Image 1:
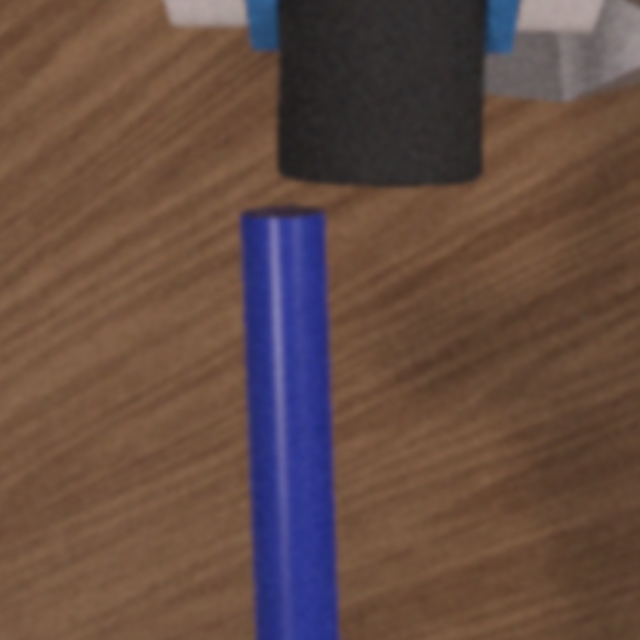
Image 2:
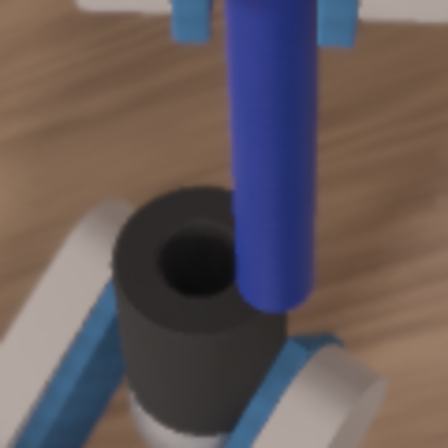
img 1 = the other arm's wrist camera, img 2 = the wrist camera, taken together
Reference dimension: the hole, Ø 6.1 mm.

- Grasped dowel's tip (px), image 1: (282, 211)
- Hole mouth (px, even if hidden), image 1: (379, 177)
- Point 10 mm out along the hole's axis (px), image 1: (377, 332)
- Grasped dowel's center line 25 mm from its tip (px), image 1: (295, 590)
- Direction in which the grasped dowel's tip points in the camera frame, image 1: [-0.03, -1.00, -0.04]
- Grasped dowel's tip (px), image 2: (276, 278)
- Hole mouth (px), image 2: (200, 258)
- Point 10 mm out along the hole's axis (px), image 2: (196, 185)
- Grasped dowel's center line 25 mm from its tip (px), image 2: (273, 51)
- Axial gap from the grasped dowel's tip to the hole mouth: 2 mm
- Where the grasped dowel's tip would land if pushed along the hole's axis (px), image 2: (275, 295)
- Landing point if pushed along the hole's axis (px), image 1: (283, 174)
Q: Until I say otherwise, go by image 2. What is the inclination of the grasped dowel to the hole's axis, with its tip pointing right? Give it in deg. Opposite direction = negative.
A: 0.9
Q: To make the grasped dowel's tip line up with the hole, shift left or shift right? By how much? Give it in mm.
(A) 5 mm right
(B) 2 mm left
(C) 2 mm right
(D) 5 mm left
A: D
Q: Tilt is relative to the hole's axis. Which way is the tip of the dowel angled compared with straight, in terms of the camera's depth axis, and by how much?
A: Toward the camera, 3.3°
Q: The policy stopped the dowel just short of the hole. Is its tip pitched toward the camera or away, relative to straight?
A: Its tip is pitched toward the camera.
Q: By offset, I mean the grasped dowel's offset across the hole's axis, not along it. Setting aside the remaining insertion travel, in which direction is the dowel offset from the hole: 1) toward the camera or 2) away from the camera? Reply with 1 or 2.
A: 1
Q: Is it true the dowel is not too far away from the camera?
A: Yes
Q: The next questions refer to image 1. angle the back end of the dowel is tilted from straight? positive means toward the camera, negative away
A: -1.9°
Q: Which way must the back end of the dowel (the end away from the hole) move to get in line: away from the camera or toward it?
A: Toward it
